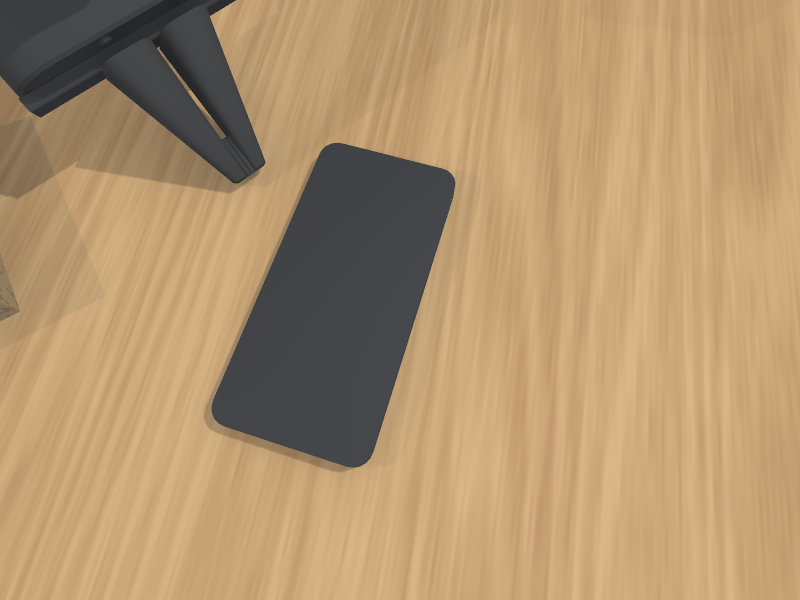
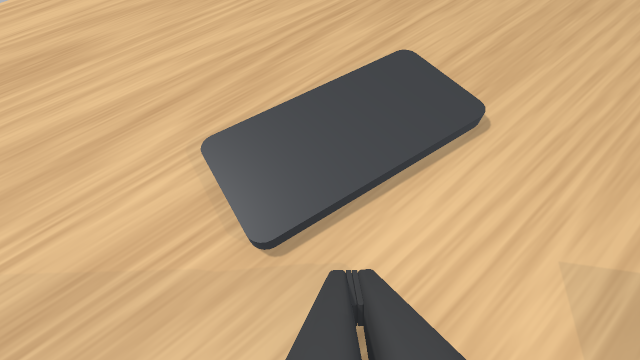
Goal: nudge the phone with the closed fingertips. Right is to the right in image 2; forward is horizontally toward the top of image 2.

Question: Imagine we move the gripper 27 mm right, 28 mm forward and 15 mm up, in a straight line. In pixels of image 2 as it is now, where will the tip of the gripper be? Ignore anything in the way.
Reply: (418, 196)

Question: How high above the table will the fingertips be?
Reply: 19 mm

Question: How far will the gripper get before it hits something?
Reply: All the way
